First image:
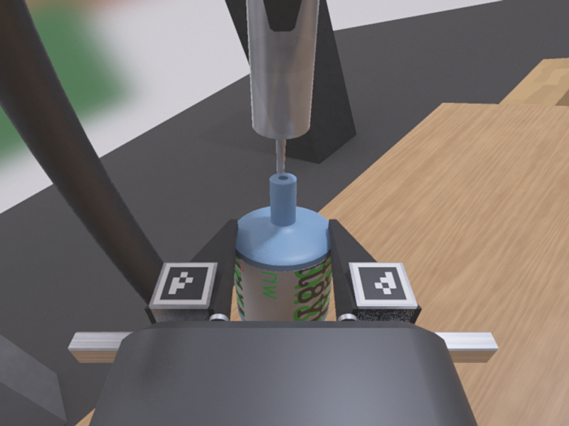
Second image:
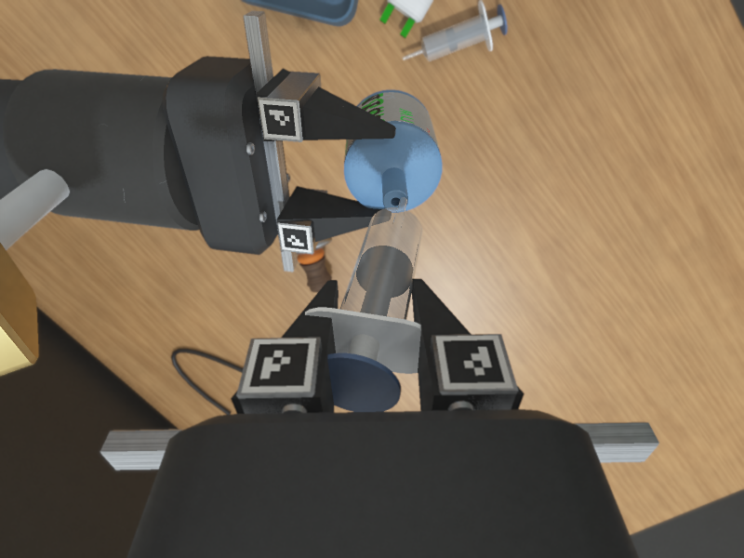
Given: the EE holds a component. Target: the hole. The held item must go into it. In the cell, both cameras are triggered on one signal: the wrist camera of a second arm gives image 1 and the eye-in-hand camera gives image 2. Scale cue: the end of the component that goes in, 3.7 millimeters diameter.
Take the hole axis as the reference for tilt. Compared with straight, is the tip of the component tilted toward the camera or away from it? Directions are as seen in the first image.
The tip is tilted 12° away from the camera.
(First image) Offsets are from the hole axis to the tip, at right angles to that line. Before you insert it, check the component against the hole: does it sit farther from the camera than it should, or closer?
Farther
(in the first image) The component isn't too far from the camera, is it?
Yes, it is.
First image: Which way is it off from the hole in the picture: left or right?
Left
